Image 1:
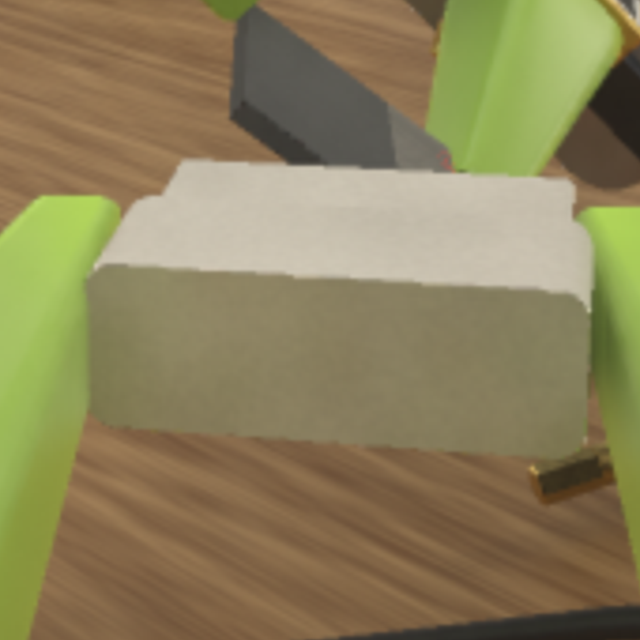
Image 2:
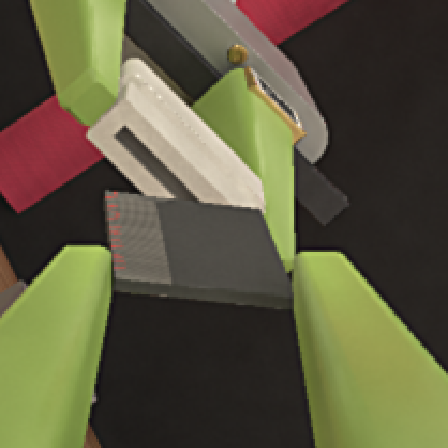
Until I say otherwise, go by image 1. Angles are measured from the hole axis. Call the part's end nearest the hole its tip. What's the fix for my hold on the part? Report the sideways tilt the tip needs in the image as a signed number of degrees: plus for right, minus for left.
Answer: -8°
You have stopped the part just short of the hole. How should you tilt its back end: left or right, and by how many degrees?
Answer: Right, 8°
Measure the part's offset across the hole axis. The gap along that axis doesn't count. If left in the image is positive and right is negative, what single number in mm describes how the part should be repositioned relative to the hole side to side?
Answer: -2.1 mm
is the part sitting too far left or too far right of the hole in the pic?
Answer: too far left
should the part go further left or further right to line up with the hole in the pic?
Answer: further right
